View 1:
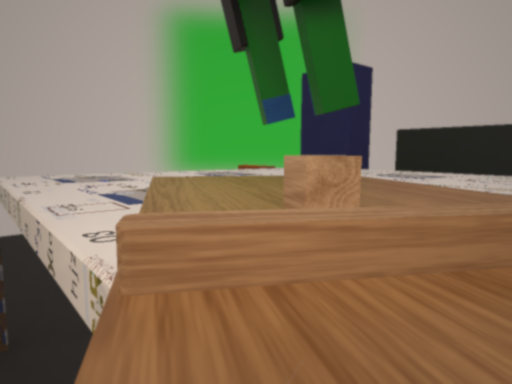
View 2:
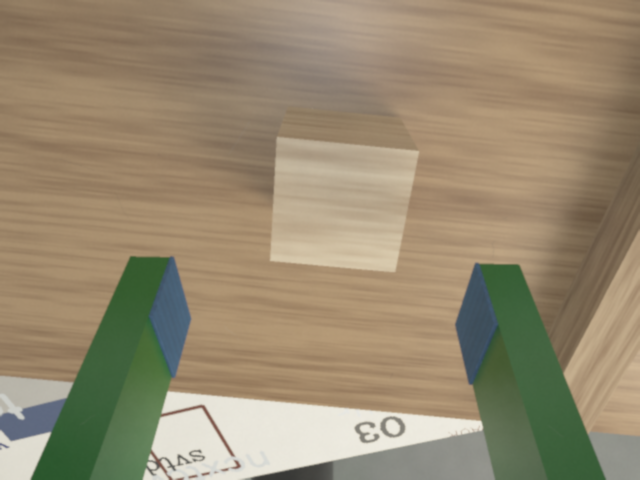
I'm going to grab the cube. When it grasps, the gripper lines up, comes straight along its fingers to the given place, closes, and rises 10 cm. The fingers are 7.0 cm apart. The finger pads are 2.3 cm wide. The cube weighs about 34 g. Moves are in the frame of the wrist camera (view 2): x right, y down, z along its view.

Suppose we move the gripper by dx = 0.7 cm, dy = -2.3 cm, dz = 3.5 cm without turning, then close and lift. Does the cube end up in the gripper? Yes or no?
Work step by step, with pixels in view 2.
Open fingertips: (236, 205) and (453, 209)
Their height above the table: 2.2 cm
Way in: clear.
The fingers overlap it by 1.9 cm from their tips.
Width at the pads: 3.8 cm
Once gripped, the pads press on it head-on.
Weight: about 34 g
Center of mass: (338, 185)
The pads can hold that.
Answer: Yes
